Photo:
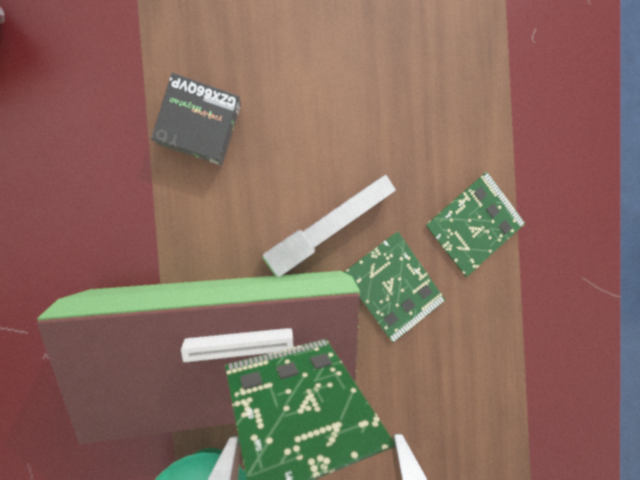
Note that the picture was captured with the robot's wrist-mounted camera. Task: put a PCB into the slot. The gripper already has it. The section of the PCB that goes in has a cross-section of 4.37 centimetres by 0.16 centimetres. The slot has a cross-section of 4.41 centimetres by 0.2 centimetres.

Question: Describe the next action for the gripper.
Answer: Tilt the PCB's rear end 12.4° left, pivoting on its leading end. Shift the PCB 17 mm left and 8 mm farther from the camera. Then slide it straight in.
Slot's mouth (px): [238, 349]
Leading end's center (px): [278, 352]
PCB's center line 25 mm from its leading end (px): [296, 395]
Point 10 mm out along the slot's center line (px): [237, 364]
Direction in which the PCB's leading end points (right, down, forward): [-0.37, -0.32, 0.87]
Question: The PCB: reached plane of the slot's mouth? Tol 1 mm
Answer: No
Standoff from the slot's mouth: 13 mm
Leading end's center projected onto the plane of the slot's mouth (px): [277, 334]
